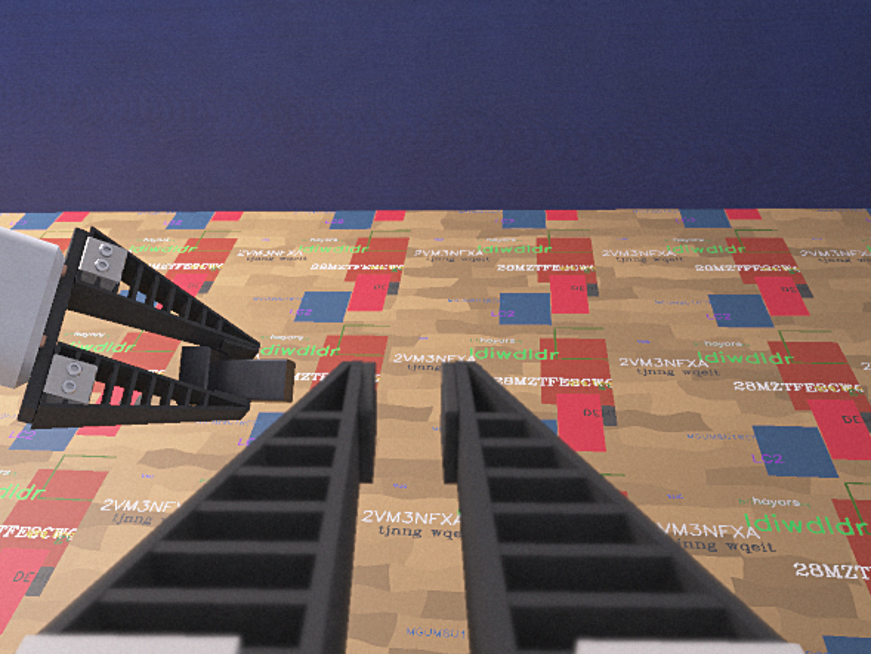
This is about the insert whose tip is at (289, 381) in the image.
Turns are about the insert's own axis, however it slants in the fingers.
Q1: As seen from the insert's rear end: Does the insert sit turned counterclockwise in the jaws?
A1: No
